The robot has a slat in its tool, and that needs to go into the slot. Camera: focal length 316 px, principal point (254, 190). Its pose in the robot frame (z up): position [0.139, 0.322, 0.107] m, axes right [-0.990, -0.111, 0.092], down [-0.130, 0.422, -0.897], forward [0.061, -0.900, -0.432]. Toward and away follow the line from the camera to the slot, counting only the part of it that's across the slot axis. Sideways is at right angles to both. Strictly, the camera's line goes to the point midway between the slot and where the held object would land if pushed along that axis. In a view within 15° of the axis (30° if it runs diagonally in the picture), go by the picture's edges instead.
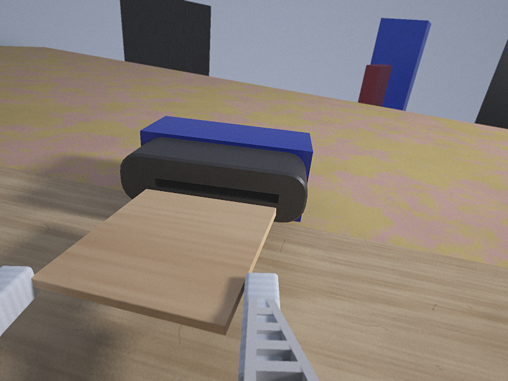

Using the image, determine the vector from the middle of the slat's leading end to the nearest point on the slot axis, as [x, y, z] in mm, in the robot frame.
[0.4, 0.0, -3.6]
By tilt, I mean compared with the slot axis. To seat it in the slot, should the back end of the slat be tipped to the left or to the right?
right
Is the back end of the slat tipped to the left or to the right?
left
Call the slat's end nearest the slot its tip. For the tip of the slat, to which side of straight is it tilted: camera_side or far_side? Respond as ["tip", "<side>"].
["tip", "camera_side"]
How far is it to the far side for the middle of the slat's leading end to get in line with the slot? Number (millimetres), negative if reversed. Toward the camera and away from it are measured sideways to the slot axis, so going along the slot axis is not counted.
3.5
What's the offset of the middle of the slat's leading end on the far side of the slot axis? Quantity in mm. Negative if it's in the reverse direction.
-3.5
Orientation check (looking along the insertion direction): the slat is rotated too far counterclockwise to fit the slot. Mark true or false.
True
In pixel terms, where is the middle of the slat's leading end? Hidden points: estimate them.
(208, 201)
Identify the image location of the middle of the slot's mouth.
(216, 190)
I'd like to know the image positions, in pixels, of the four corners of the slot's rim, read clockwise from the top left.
(154, 178), (279, 194), (277, 203), (155, 187)
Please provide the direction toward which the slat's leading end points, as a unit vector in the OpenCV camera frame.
[0.27, -0.43, 0.86]
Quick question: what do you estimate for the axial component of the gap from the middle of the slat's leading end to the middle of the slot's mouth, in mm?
18.7
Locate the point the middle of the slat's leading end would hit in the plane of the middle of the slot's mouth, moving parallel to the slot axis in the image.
(217, 184)
